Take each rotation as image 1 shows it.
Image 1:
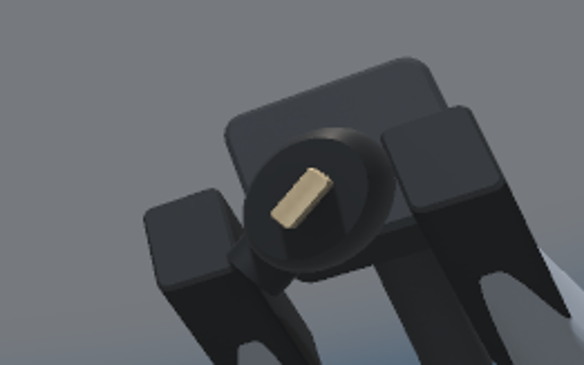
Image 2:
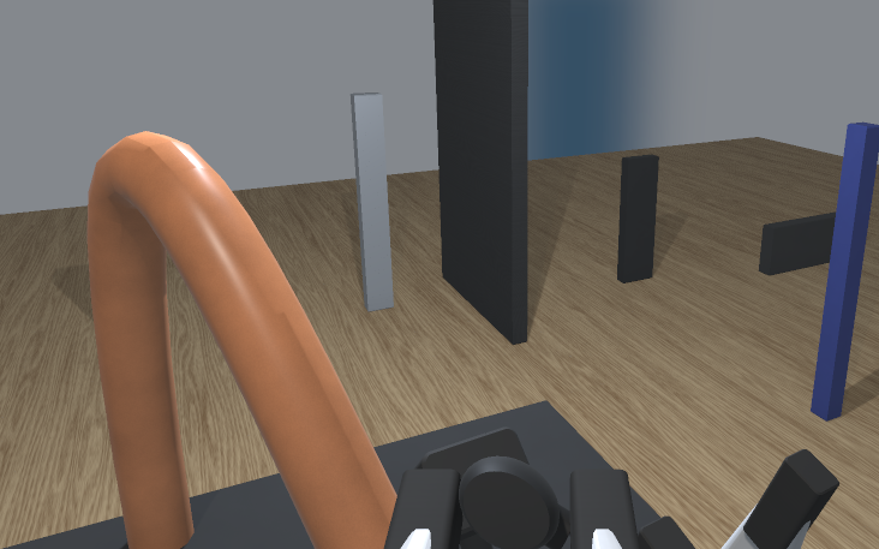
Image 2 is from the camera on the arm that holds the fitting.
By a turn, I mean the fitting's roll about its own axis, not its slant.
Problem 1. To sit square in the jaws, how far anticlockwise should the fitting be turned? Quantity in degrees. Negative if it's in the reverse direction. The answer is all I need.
-30
